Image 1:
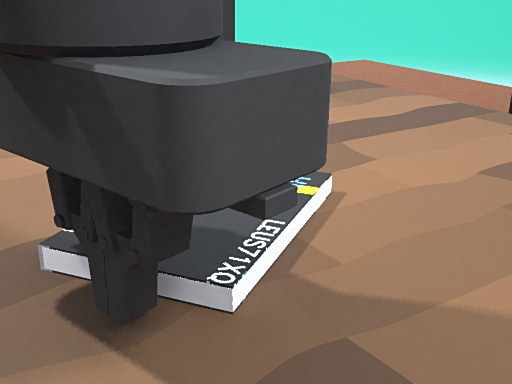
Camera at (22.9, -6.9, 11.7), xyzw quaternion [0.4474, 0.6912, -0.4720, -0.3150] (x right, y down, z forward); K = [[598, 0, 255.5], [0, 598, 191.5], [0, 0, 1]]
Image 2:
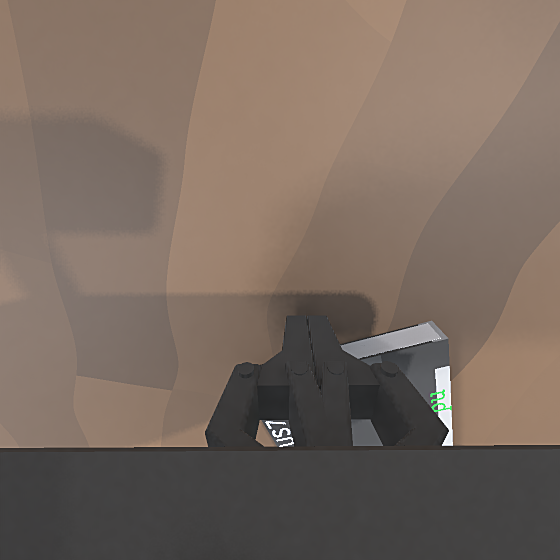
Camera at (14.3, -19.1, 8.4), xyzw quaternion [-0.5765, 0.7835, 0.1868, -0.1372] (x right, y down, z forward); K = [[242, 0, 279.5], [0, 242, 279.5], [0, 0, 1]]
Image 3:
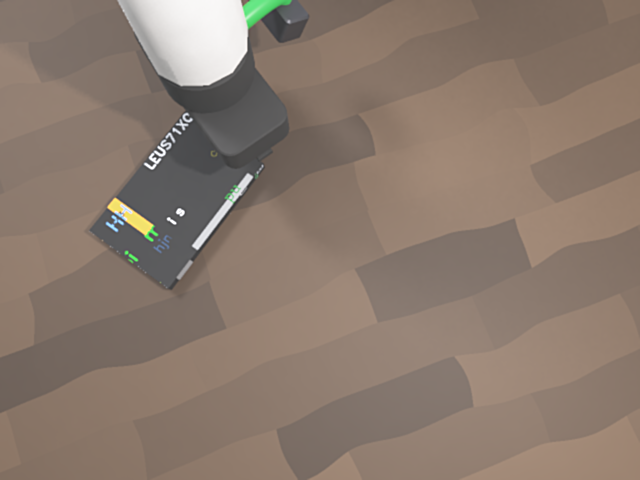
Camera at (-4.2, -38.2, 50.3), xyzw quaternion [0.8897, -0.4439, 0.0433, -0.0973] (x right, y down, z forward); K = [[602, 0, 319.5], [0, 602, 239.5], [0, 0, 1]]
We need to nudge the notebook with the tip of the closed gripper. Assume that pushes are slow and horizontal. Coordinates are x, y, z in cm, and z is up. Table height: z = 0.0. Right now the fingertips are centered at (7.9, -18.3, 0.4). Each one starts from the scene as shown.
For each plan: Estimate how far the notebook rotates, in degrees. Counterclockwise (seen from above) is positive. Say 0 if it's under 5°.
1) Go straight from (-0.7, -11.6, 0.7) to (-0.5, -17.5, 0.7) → 0
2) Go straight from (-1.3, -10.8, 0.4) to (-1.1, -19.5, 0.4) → 9
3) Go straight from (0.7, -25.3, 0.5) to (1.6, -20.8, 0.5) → 18
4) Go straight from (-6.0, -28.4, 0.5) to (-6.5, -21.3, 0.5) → -19
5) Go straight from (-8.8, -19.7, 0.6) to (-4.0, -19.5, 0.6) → 0
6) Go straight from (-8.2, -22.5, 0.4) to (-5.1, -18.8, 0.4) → -17
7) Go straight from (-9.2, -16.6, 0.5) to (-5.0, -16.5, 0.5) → -10
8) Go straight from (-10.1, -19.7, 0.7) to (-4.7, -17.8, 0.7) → -12
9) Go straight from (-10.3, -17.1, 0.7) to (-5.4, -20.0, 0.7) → 7
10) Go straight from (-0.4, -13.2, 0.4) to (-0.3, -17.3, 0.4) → 0
